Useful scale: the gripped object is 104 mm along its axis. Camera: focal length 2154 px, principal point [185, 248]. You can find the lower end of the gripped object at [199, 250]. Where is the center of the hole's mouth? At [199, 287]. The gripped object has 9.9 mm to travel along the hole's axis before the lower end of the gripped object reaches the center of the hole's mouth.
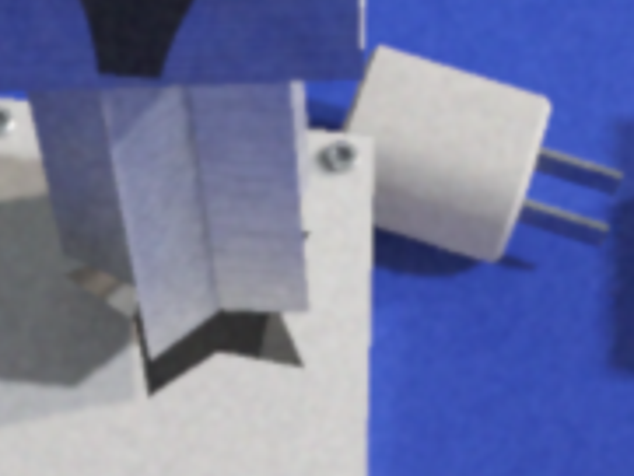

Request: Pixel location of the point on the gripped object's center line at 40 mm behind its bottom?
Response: [175, 89]
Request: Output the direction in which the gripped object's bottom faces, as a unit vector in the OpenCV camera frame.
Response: [0.09, 0.60, 0.80]
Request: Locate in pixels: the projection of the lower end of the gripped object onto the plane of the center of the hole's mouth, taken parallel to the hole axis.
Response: [193, 280]
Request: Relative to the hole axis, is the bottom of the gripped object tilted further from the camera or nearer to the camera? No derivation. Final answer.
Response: nearer
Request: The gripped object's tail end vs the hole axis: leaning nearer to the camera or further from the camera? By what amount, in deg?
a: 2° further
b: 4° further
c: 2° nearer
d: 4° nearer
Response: b
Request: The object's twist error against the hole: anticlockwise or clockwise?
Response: The twist error is anticlockwise.
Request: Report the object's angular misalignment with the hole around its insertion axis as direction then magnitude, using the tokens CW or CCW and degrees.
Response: CCW 2
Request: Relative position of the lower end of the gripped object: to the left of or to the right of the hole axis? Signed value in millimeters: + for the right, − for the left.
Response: -1.1
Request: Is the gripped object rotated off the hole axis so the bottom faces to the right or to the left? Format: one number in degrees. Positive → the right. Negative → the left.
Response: +11
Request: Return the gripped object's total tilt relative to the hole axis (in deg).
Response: 12°
